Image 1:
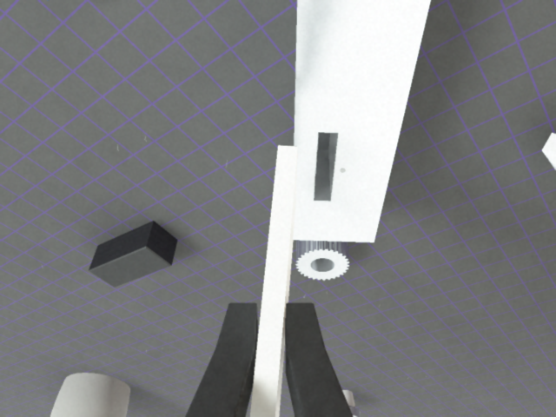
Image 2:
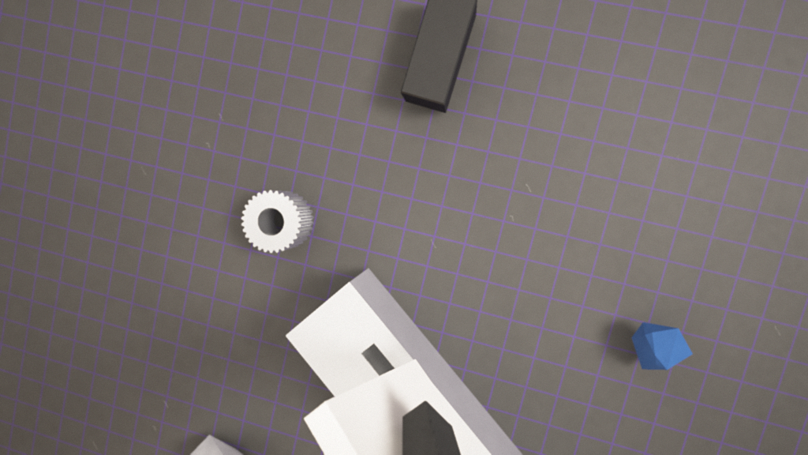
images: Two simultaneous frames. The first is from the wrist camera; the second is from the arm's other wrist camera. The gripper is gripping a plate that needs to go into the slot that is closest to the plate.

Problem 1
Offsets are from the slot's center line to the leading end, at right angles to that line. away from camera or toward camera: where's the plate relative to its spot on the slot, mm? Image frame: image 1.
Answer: toward camera, 12.0 mm
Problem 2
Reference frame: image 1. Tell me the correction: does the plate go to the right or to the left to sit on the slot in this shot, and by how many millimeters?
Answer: To the right, 12.6 millimeters
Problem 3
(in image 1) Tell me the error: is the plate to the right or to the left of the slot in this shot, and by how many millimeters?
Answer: To the left, 12.6 millimeters
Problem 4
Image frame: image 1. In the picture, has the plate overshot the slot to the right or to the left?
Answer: It has overshot to the left.
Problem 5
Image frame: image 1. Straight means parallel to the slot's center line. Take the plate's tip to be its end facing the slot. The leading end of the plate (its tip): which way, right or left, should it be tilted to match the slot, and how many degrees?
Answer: Left, 3.3°
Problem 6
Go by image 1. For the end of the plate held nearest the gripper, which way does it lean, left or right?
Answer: left
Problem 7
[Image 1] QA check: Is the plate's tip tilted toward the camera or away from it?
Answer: The tip is tilted 15.7° toward the camera.
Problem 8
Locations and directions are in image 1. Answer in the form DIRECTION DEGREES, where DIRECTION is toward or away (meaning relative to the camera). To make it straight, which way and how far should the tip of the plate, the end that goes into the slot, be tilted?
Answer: away 15.7
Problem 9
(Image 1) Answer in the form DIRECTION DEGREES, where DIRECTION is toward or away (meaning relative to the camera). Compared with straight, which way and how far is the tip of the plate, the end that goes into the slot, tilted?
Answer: toward 15.7
